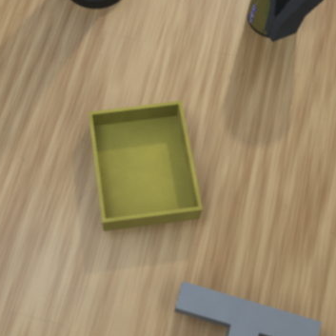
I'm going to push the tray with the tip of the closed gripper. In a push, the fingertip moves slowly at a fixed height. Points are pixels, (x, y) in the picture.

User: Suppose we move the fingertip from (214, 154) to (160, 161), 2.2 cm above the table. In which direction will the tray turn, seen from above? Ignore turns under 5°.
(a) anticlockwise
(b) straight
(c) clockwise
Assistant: b
